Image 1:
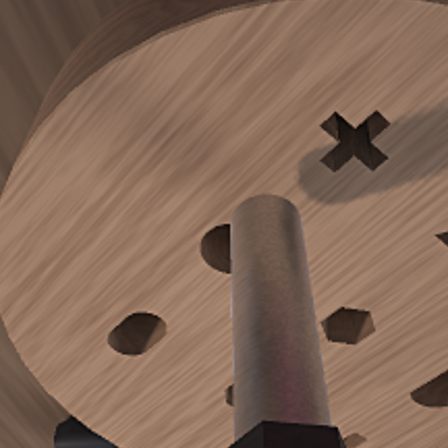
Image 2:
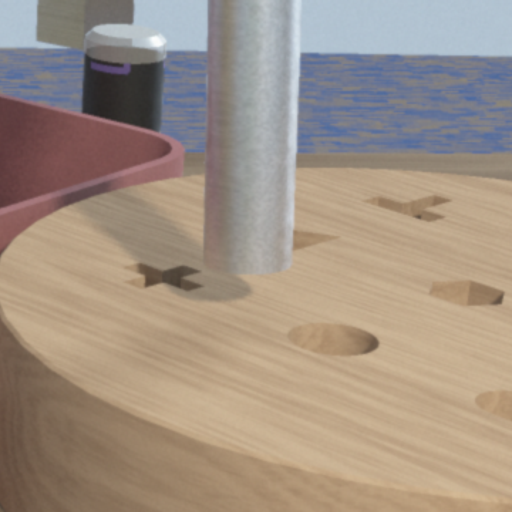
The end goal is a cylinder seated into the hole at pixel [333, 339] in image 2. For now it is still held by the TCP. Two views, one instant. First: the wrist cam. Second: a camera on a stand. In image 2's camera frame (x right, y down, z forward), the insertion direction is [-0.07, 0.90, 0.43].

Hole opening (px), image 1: (233, 249)
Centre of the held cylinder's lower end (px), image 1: (266, 224)
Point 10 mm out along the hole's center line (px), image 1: (231, 280)
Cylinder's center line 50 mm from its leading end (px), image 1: (282, 421)
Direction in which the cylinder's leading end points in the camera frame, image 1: [-0.09, -0.67, 0.74]
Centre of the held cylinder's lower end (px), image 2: (247, 262)
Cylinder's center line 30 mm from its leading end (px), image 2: (252, 73)
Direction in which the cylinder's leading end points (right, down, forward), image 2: [-0.01, 0.92, 0.38]
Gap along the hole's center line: 9 mm
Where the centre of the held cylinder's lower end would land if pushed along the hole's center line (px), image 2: (242, 316)
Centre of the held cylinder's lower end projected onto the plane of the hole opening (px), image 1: (266, 197)

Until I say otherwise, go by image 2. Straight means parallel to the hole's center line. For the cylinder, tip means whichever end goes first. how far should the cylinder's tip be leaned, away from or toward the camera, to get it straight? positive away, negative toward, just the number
+3°

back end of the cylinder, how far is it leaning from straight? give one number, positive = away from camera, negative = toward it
+3°

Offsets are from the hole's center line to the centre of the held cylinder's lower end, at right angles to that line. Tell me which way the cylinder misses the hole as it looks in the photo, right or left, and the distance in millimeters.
Left, 15 millimeters

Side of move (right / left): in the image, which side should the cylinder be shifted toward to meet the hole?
Right

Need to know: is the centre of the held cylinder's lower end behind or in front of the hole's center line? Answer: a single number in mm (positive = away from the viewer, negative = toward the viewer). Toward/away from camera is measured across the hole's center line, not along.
6

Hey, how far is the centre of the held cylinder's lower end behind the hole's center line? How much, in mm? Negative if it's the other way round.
6

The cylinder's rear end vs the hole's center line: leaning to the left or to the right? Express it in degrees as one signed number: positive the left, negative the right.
3

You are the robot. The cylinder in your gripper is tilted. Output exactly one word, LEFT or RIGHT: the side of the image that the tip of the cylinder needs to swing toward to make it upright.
LEFT
